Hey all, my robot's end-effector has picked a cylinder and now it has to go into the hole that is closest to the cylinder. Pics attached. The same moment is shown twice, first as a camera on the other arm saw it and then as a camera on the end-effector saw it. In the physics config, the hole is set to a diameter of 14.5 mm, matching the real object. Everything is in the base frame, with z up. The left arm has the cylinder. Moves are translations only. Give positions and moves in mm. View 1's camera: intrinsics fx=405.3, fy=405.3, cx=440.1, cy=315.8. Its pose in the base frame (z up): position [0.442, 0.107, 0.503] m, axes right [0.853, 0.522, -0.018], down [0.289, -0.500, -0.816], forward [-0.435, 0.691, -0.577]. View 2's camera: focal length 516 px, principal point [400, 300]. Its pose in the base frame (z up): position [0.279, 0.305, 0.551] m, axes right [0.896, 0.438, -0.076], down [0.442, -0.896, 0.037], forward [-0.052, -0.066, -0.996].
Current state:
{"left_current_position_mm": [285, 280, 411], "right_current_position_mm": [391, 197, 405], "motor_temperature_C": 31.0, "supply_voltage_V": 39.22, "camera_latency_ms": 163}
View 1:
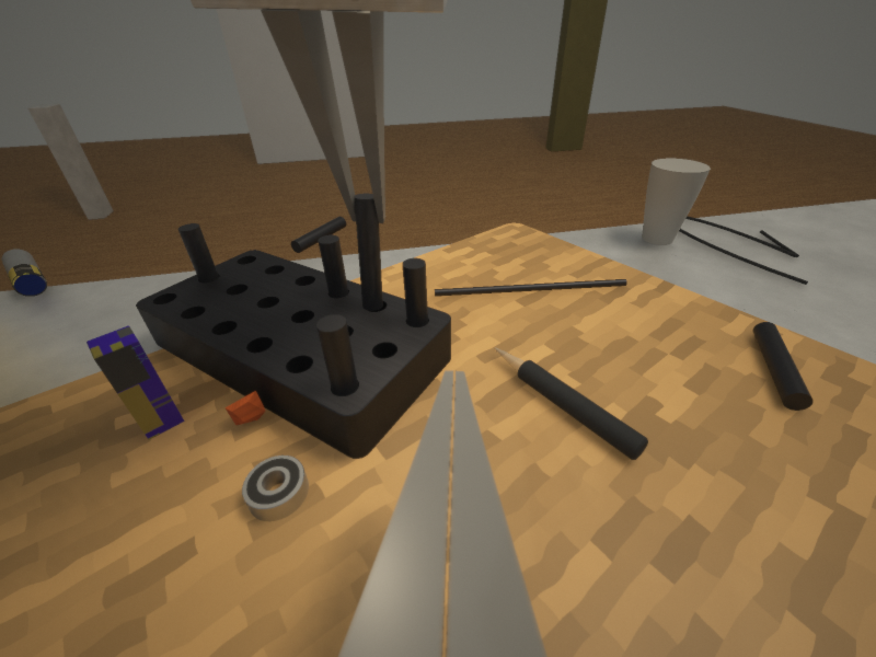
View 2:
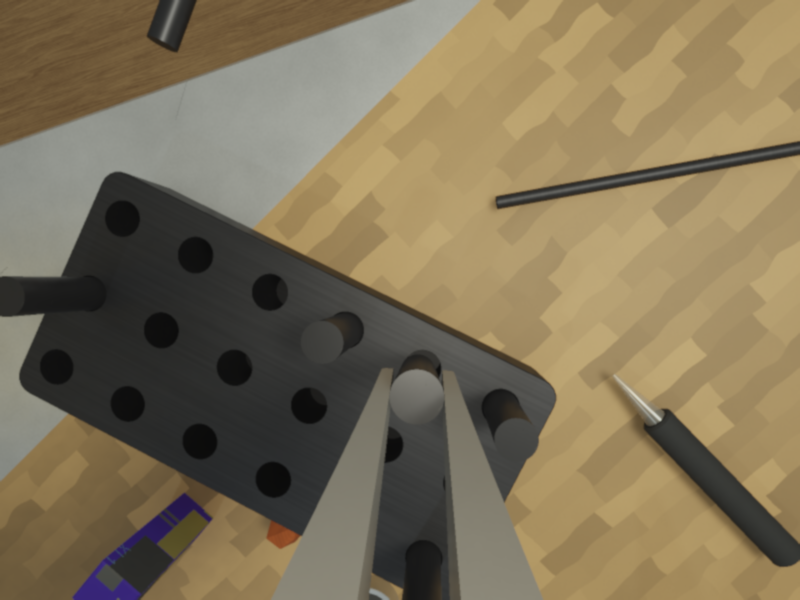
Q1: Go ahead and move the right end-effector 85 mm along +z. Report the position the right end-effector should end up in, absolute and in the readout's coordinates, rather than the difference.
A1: [391, 197, 490]
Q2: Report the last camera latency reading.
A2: 163 ms
